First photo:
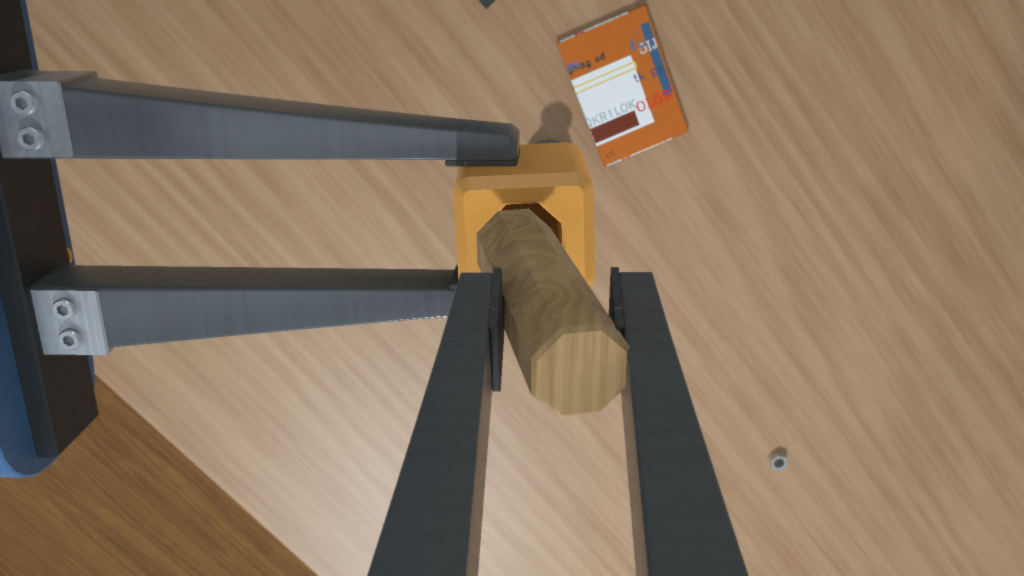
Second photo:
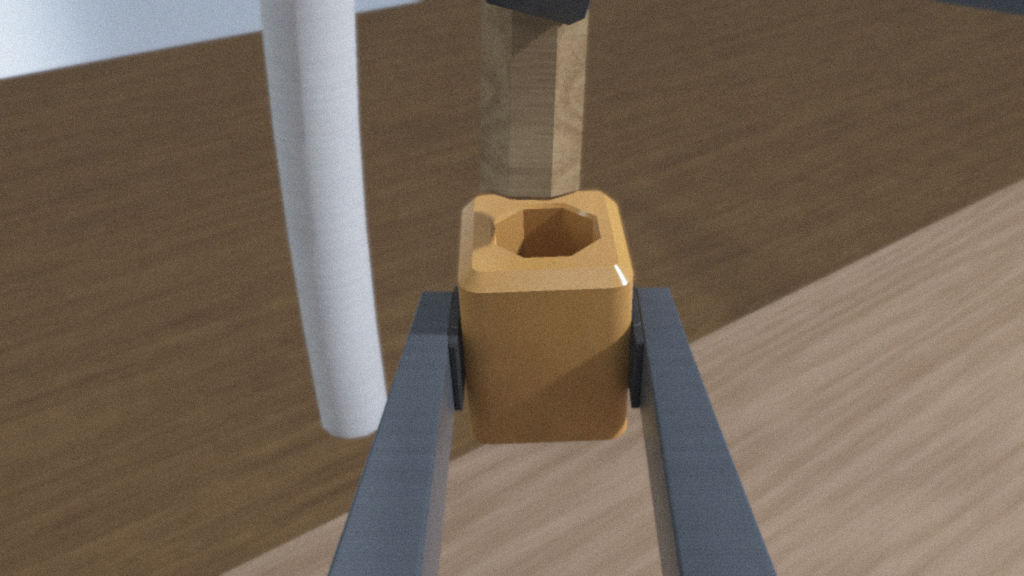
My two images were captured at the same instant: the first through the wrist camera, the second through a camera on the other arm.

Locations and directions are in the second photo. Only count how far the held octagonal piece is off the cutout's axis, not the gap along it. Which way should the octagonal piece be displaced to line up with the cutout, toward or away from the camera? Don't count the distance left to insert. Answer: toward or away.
away
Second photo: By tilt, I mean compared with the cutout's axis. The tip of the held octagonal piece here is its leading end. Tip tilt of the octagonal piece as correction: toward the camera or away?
As correction, the tip should be tilted 11° away from the camera.
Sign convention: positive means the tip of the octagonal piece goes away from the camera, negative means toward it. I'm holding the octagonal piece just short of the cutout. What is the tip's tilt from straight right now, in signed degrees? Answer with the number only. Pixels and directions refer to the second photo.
-11
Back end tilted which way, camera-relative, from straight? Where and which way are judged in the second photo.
Away from the camera.
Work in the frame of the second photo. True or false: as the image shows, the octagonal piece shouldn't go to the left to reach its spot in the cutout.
True
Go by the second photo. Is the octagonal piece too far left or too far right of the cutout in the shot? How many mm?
Left, 2.4 mm
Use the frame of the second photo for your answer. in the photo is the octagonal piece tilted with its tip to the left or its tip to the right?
left
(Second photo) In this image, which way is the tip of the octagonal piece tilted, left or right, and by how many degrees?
Left, 3 degrees
